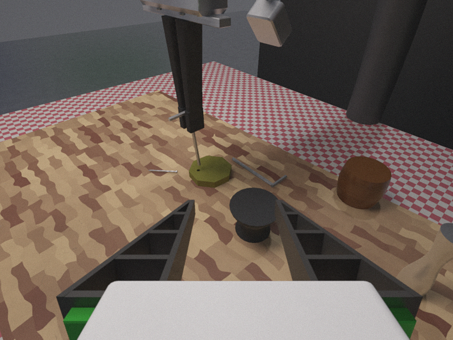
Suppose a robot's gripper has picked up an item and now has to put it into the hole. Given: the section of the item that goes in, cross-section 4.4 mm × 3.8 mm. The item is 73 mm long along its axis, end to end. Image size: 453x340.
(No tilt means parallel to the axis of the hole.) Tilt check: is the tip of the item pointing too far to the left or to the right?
right
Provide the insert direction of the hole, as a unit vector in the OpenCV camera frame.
[-0.01, 0.77, 0.64]
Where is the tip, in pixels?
(199, 164)
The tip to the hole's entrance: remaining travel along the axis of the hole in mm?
6.8 mm
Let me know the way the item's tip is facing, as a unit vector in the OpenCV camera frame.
[0.07, 0.78, 0.62]
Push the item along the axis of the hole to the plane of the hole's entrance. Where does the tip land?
(199, 169)
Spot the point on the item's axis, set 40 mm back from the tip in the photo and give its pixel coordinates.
(194, 136)
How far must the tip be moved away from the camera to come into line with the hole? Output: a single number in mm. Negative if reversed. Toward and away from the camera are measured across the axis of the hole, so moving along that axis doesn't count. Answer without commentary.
-2.0
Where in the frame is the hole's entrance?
(198, 170)
